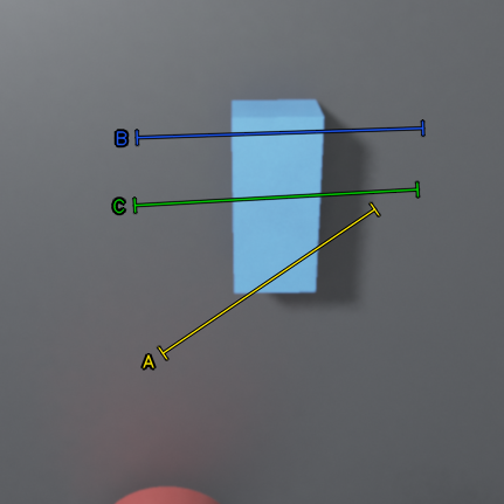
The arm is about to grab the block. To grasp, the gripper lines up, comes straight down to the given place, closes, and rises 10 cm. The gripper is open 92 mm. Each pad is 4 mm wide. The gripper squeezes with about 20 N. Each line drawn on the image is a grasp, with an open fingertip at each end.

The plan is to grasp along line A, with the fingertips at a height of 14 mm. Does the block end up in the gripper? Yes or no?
No
